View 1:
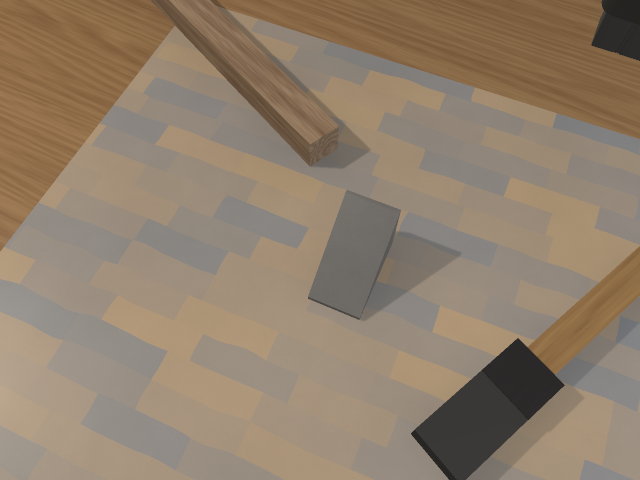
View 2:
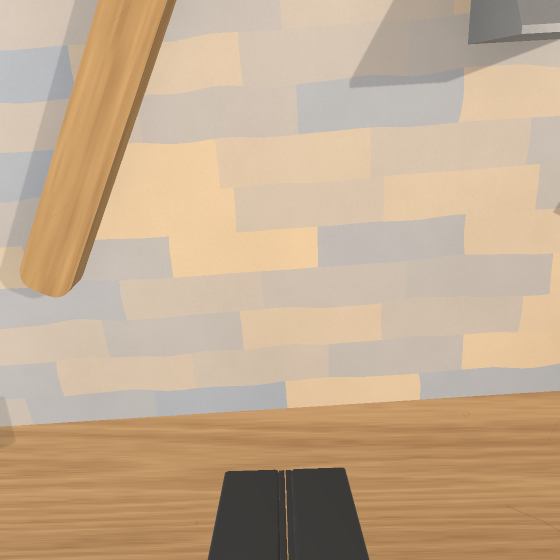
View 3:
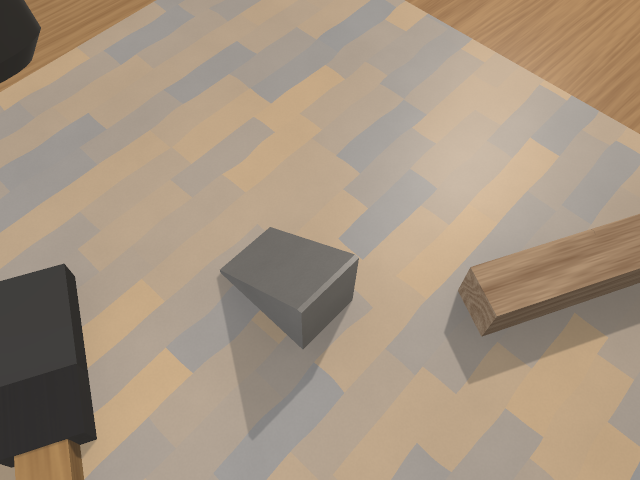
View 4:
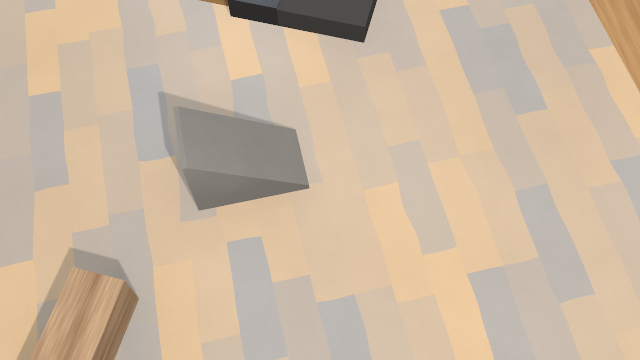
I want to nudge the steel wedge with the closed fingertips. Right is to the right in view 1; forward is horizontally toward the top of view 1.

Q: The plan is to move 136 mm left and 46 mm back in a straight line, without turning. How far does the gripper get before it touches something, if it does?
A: All the way
